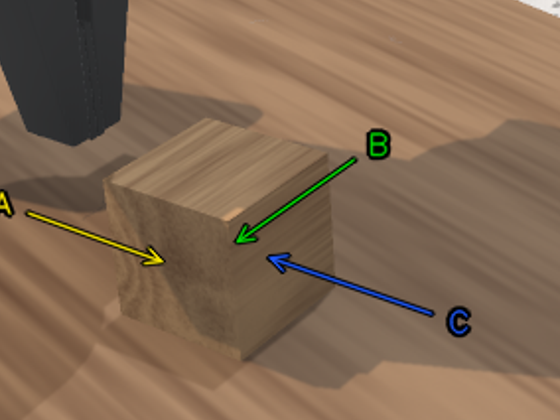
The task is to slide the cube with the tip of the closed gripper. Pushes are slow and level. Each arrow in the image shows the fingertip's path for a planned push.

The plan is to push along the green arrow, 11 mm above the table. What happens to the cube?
It slides along with almost no turn.
